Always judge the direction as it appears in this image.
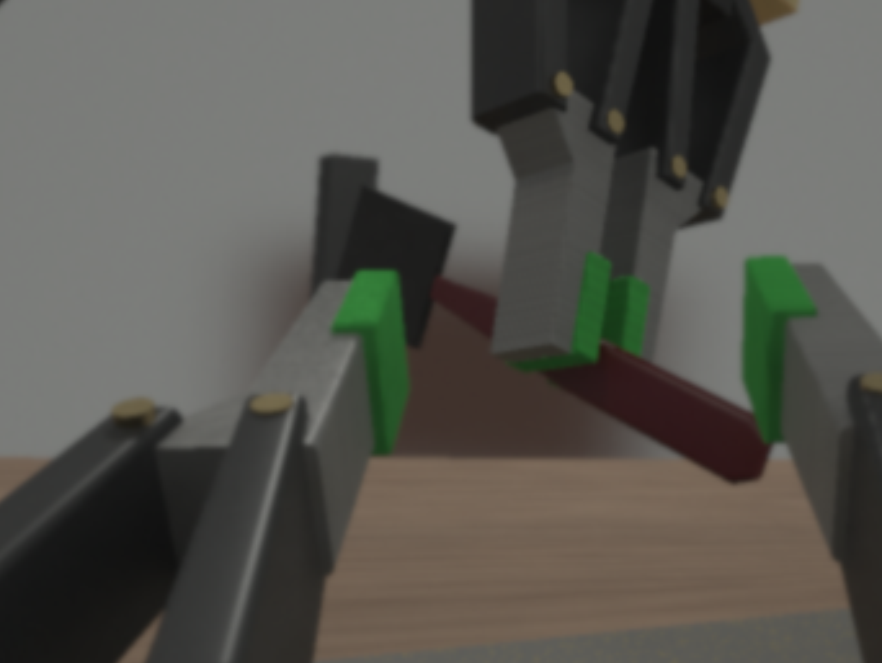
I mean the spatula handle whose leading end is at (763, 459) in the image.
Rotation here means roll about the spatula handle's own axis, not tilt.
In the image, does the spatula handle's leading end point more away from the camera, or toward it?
Toward
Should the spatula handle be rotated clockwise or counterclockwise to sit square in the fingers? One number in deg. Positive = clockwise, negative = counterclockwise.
13
